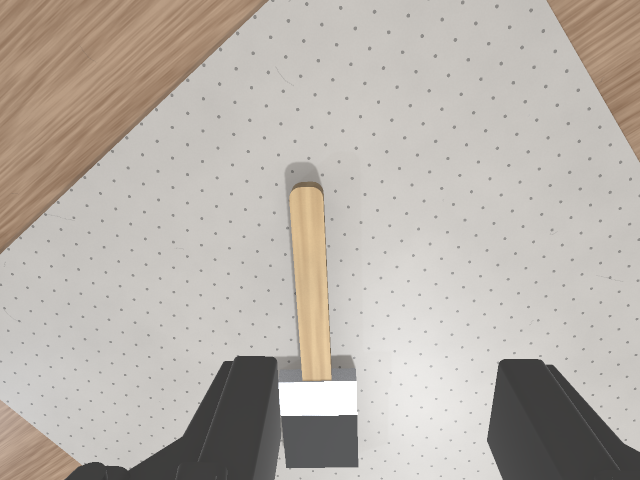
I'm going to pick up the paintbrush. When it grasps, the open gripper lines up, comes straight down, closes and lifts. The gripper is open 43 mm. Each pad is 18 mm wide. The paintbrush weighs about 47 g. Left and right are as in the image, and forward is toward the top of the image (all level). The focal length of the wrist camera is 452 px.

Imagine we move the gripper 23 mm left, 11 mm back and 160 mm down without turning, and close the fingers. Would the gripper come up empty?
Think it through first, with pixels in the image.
Open fingertips: [271, 214] and [350, 214]
Their height above the table: 8 mm
Way in: clear.
The fingers overlap it by 4 mm from their tips.
Width at the pads: 17 mm
Once gripped, the pads press on it head-on.
Weight: about 47 g
Center of mass: [317, 369], 103 mm horizontally from the middle of where it's gripped
The pads can hold that.
Answer: No
